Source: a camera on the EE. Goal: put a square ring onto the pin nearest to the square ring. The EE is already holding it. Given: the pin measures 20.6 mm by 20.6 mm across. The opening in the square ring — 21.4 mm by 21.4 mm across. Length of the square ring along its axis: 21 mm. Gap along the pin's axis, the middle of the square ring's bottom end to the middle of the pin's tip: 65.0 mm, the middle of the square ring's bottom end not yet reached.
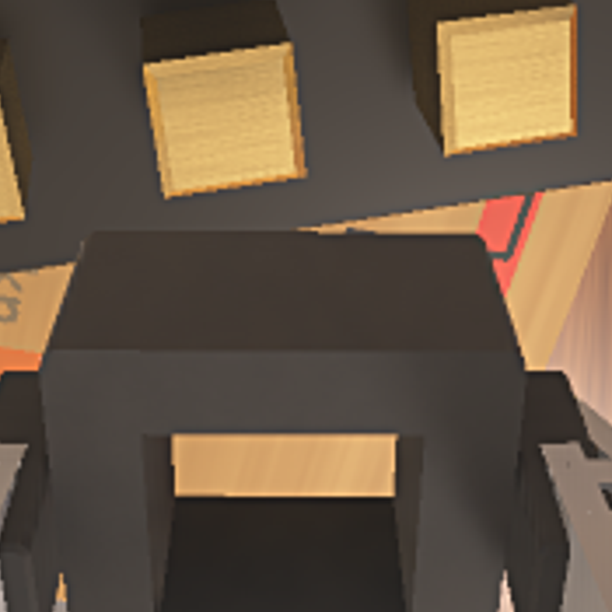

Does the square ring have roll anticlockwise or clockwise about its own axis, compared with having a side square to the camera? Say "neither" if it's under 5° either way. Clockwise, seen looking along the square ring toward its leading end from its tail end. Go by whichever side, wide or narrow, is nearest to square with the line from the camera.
neither
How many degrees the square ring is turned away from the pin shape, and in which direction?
6° clockwise
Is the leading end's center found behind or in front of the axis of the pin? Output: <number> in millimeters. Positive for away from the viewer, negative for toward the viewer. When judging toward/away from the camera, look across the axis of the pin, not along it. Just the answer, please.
-0.1
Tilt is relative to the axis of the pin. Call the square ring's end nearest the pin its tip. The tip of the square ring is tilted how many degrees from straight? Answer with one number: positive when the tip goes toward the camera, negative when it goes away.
-6°
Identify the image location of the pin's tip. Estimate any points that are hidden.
(227, 126)
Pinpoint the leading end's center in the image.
(284, 404)
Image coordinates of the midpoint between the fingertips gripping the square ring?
(283, 425)
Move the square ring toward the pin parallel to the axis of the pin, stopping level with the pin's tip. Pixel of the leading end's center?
(227, 125)
